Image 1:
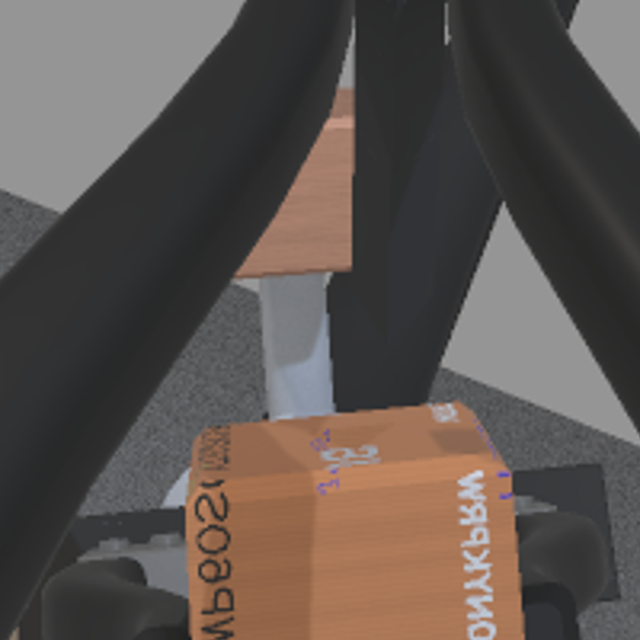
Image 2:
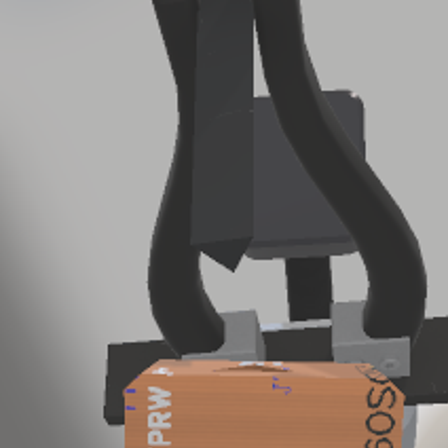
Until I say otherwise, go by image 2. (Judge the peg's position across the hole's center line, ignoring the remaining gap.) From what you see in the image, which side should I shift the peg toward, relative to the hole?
The right

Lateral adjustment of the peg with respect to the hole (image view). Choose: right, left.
Right

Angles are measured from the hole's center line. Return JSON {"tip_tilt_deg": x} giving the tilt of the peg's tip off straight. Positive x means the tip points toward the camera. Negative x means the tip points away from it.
{"tip_tilt_deg": 35}

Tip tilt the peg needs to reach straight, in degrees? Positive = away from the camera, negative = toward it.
+35°

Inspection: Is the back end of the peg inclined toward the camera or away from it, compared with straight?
The back end is inclined 35° away from the camera.

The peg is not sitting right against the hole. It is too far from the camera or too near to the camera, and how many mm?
Too far from the camera, by 9.4 mm.

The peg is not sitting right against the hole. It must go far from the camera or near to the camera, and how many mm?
Near to the camera, by 9.4 mm.
